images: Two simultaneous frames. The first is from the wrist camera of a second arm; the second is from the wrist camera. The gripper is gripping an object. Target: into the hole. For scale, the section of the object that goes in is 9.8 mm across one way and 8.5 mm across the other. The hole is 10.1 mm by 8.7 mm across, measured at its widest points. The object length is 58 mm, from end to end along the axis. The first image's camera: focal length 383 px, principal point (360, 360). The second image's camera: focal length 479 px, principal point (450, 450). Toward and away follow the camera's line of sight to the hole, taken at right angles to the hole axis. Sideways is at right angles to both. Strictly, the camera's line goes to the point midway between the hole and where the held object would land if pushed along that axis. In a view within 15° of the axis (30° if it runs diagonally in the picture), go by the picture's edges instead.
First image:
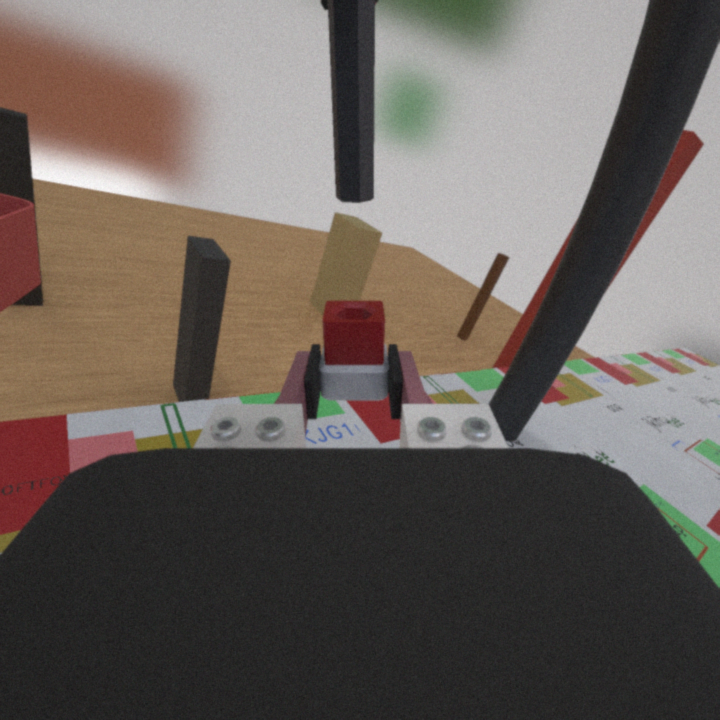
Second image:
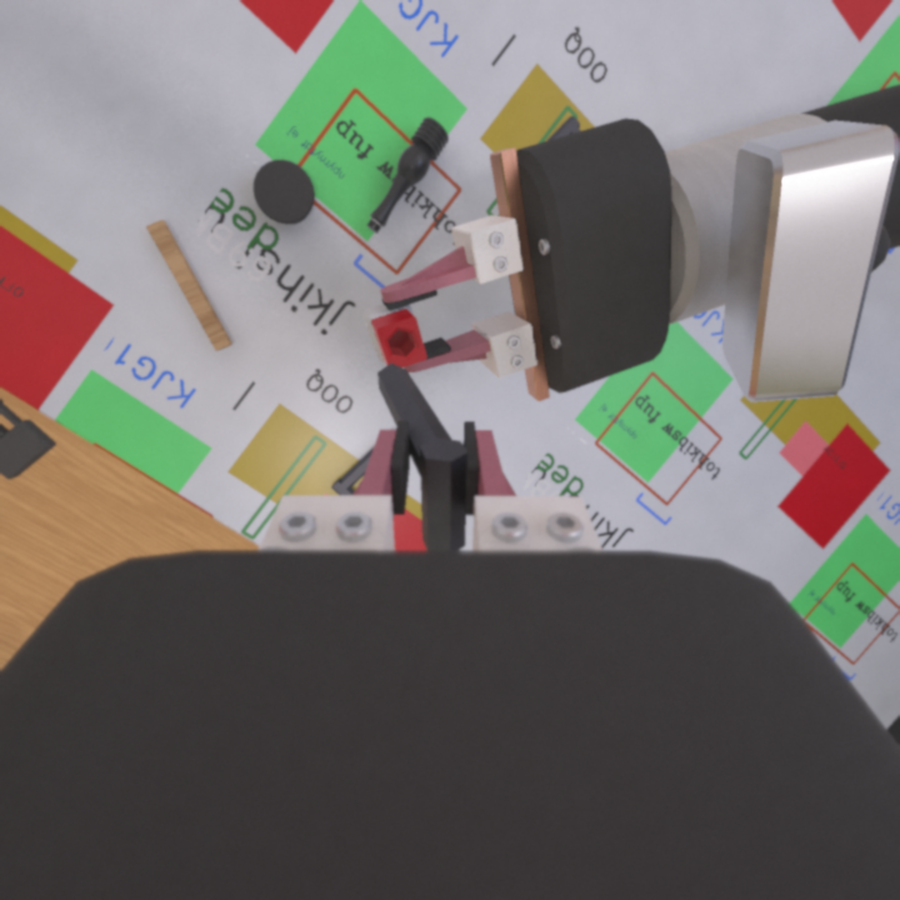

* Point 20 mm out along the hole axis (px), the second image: (415, 363)
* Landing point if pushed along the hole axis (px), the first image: (355, 298)
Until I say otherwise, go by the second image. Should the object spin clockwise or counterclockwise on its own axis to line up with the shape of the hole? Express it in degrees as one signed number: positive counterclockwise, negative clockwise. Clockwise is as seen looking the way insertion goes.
14
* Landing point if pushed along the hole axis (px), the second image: (378, 351)
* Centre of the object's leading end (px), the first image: (354, 200)
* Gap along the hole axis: 26.0 mm
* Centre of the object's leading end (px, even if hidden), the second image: (392, 378)
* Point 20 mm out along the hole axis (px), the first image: (353, 232)
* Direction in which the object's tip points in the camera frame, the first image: [0.01, 0.85, 0.53]
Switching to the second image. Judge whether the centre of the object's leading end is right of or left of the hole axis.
Left
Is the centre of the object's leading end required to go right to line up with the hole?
Yes
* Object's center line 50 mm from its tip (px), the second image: (438, 461)
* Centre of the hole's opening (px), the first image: (354, 310)
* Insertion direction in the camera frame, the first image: [0.00, 0.86, 0.51]
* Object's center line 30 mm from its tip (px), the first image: (351, 45)
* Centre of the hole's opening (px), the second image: (402, 344)
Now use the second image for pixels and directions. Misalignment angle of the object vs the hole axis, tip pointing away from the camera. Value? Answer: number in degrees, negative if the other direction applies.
-1
